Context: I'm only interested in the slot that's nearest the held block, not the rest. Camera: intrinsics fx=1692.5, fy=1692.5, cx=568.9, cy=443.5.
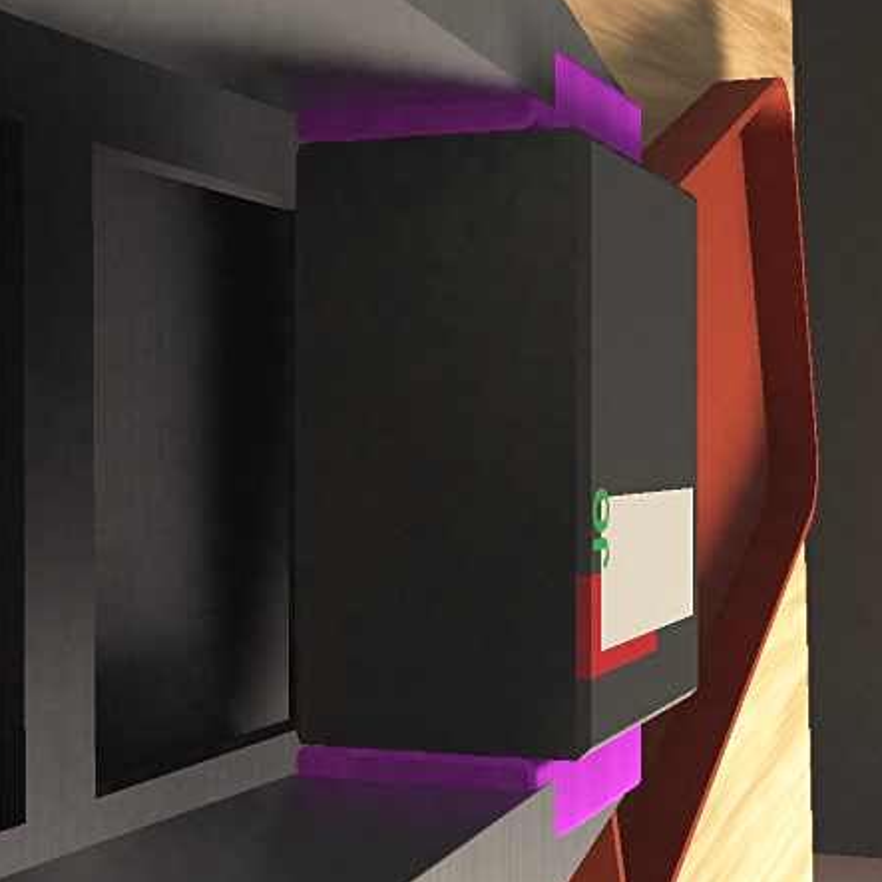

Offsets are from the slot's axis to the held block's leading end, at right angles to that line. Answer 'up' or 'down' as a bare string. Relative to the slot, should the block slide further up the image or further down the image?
down
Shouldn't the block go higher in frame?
No
